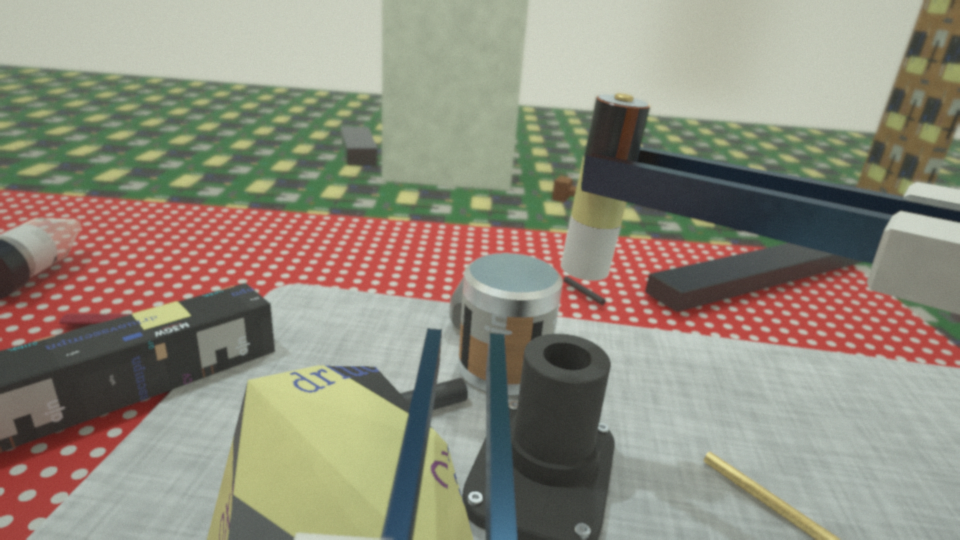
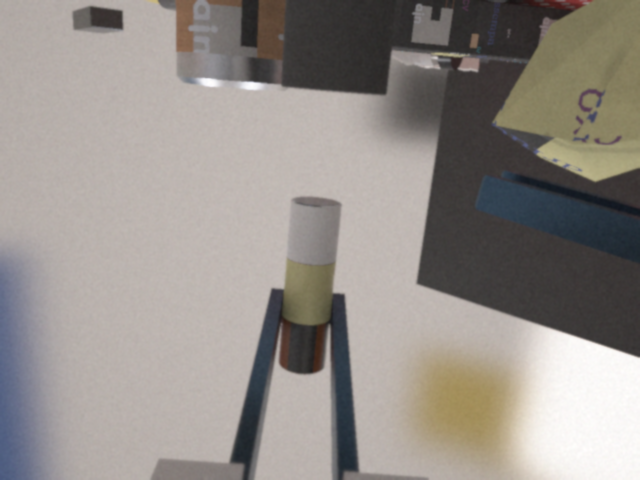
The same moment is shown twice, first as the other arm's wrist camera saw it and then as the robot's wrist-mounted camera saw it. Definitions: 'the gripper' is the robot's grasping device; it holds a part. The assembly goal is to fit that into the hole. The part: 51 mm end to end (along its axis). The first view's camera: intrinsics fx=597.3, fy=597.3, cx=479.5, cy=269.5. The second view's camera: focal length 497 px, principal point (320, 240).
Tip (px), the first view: (584, 269)
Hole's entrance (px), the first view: (567, 355)
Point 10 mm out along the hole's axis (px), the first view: (571, 328)
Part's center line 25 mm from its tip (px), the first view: (602, 190)
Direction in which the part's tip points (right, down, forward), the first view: [-0.12, 0.88, 0.46]
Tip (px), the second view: (316, 200)
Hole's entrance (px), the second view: (333, 90)
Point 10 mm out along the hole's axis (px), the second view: (330, 130)
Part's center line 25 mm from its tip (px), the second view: (308, 285)
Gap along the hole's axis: 29.5 mm
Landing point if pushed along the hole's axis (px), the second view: (325, 90)
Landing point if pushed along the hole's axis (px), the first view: (570, 352)
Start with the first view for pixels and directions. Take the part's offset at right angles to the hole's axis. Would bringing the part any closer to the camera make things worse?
No
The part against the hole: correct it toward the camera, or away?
toward the camera
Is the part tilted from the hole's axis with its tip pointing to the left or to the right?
Left
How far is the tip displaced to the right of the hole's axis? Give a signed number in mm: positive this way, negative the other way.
0.8
